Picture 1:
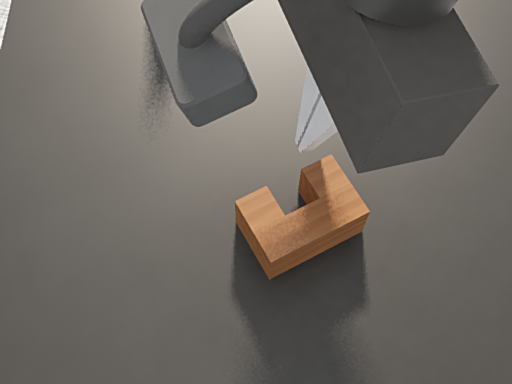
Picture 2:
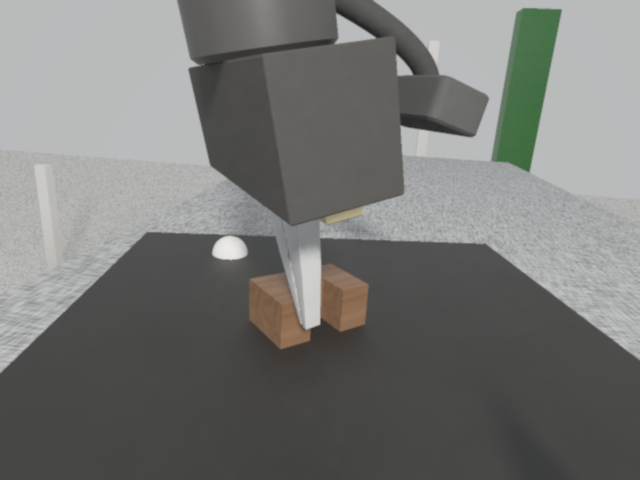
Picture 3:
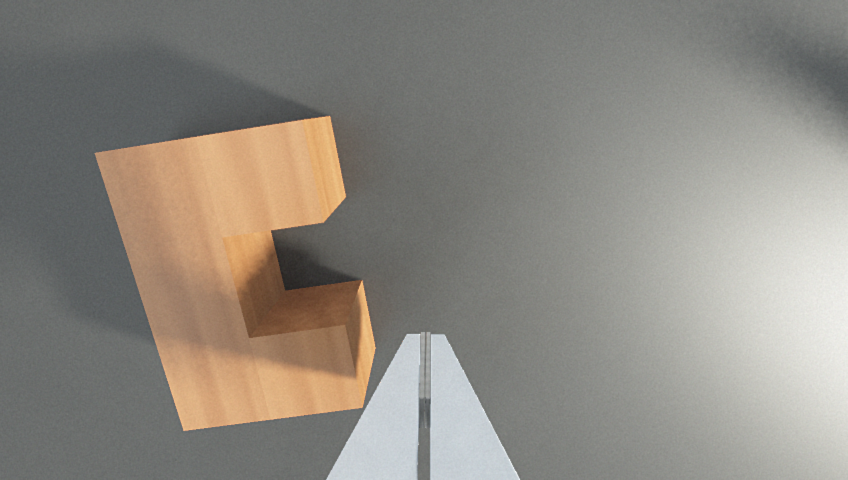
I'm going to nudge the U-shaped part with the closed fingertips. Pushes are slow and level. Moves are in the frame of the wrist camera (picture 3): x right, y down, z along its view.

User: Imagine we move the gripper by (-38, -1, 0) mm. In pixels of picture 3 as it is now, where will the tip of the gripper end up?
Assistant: (277, 343)

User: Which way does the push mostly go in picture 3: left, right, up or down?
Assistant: left

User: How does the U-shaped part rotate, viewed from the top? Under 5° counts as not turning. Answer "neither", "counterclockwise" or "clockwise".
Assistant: clockwise

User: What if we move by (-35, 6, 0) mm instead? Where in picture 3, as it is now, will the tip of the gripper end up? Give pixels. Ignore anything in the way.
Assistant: (291, 369)

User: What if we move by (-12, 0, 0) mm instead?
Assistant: (378, 345)
